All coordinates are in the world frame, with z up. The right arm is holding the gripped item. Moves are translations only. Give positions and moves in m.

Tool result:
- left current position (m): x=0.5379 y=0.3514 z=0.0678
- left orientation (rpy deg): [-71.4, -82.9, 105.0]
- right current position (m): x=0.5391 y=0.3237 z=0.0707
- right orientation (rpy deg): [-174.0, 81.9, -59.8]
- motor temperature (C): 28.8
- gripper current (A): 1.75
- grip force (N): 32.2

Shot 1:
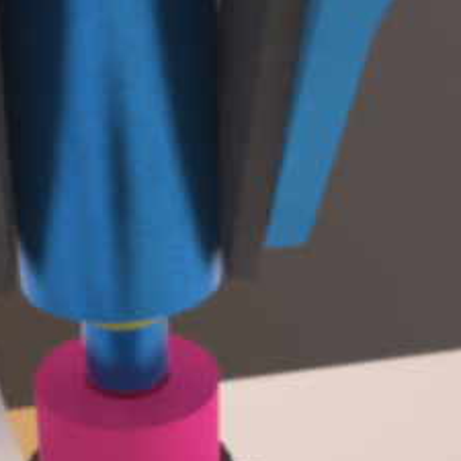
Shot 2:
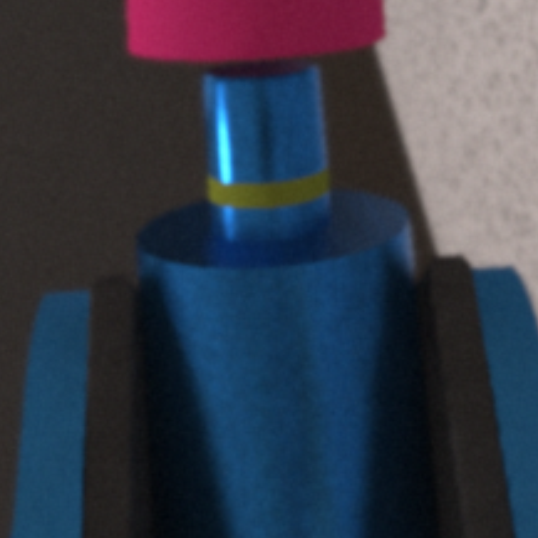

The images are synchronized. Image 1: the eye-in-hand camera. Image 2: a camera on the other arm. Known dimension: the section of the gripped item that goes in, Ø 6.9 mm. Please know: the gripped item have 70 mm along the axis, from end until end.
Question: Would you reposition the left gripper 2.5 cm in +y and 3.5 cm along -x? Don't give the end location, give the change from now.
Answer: x=-0.0350 y=0.0250 z=0.0000
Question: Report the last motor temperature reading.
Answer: 28.8 C
